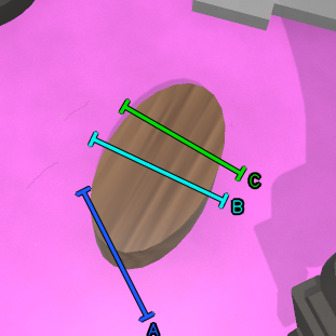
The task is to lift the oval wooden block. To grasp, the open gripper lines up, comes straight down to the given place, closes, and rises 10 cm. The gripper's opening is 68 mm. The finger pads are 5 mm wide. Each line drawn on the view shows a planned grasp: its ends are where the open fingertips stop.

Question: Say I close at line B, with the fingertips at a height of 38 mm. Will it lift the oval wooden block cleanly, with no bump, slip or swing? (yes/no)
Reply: no
